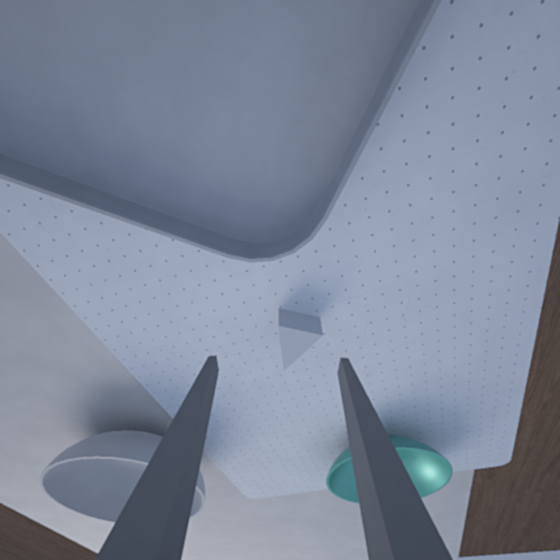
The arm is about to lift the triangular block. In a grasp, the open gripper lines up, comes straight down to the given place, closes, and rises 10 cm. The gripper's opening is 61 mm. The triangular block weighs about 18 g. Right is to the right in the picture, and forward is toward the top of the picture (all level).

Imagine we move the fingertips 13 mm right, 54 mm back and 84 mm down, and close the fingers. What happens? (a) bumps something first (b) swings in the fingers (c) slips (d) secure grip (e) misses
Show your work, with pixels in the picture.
Open fingertips: (259, 328) and (331, 329)
Their height above the table: 7 mm
Way in: clear.
The fingers overlap it by 15 mm from their tips.
Width at the pads: 35 mm
Once gripped, the pads press on it about 5° from head-on.
Weight: about 18 g
Center of mass: (294, 335), 6 mm horizontally from the middle of where it's gripped
The pads can hold that.
Answer: d
